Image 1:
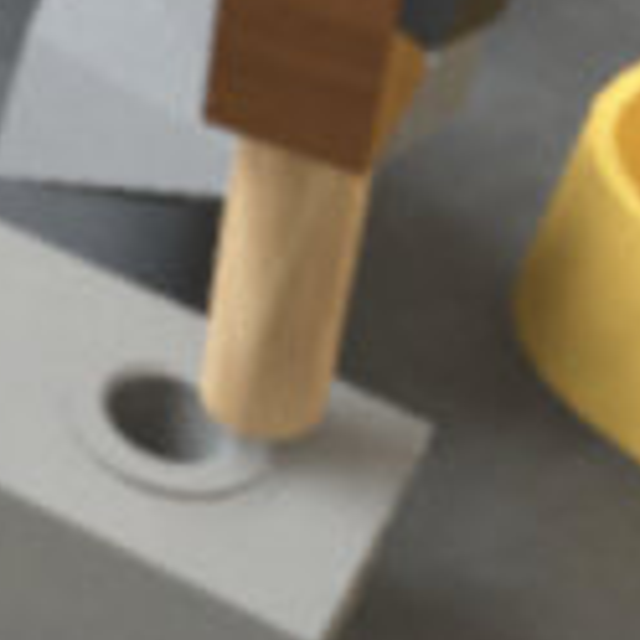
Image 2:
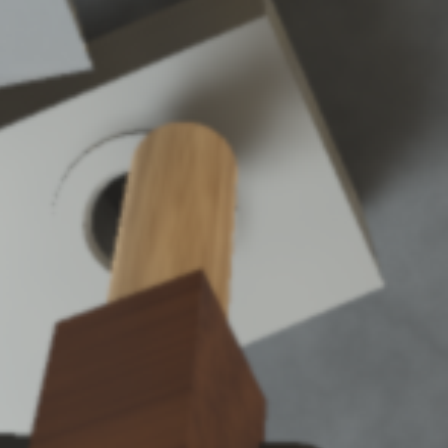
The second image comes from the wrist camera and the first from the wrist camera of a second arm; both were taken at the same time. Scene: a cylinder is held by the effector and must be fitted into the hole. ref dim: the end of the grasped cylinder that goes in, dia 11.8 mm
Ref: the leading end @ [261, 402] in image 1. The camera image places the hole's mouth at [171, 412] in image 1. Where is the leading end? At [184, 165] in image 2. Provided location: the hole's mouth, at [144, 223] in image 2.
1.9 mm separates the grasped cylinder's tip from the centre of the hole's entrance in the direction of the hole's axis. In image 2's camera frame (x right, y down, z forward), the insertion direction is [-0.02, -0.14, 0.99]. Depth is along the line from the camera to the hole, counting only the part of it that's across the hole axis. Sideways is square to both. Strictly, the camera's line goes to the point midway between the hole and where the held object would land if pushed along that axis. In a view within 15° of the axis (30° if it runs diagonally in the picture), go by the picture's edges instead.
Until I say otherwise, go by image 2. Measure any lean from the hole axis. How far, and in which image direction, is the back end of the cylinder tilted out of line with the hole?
3° to the left

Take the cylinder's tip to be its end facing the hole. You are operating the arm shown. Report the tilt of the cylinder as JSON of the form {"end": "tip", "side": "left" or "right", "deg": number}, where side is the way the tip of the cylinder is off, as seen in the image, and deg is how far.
{"end": "tip", "side": "right", "deg": 3}

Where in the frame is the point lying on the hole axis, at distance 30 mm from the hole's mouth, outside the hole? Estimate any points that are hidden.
[138, 329]

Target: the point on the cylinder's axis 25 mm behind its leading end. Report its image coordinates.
[170, 283]

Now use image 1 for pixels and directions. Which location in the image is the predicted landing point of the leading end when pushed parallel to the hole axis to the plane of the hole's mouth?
[256, 416]

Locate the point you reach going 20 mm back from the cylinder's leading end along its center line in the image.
[286, 254]

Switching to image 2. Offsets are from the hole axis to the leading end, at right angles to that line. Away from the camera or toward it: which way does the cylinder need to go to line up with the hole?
away

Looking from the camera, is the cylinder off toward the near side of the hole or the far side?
Near side

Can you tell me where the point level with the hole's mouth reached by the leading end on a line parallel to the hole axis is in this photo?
[184, 160]

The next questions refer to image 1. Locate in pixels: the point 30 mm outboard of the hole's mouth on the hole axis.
[253, 176]

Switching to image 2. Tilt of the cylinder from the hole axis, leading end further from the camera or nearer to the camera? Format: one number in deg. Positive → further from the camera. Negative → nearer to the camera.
-9

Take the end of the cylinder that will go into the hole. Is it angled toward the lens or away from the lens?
Toward the lens

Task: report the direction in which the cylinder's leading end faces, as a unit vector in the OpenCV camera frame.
[0.04, -0.29, 0.96]

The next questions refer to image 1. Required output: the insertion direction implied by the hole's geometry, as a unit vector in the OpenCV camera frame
[-0.12, 0.76, 0.64]

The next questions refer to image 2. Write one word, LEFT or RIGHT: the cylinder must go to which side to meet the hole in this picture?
LEFT

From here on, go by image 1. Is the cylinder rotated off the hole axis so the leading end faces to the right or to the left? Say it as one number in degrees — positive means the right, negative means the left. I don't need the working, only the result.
8

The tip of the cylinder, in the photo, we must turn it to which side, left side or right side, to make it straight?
left
